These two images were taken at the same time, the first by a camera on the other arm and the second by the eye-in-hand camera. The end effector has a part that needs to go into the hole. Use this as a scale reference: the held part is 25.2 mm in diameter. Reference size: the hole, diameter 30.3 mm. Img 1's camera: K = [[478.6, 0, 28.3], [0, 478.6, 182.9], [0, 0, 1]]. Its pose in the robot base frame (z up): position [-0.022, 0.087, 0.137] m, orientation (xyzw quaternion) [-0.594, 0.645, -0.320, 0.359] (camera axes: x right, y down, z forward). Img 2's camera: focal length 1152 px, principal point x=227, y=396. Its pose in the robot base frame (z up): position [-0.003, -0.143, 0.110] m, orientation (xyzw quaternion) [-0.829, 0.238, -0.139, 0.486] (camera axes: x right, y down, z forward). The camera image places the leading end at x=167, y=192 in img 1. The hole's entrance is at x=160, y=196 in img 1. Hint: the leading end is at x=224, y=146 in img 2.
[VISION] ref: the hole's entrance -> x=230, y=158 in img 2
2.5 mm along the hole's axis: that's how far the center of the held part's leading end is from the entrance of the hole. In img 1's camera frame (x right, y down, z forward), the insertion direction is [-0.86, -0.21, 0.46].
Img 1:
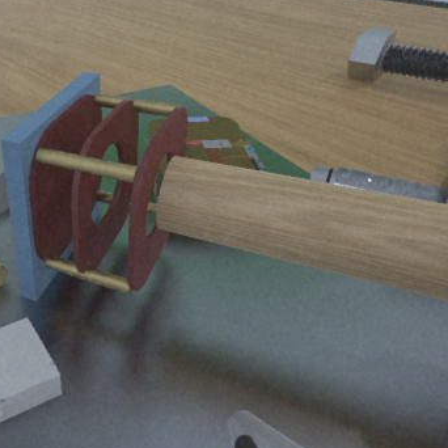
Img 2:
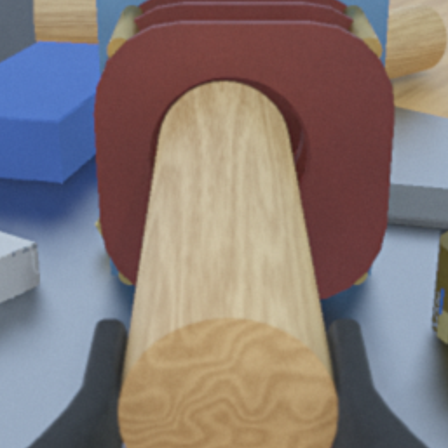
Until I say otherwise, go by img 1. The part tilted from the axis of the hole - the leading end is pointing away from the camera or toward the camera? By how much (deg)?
0.4° toward
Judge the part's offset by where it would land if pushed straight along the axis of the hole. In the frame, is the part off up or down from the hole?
up
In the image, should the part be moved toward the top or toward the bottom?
Bottom
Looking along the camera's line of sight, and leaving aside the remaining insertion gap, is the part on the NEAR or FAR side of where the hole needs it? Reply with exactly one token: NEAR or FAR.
NEAR
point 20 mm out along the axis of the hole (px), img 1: x=221, y=210
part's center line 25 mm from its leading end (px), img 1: x=246, y=209
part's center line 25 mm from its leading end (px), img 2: x=224, y=189
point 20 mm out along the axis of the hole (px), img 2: x=230, y=191
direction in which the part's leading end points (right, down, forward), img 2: [-0.01, -0.49, 0.87]
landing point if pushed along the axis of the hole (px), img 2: x=224, y=143
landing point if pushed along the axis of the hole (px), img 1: x=160, y=191
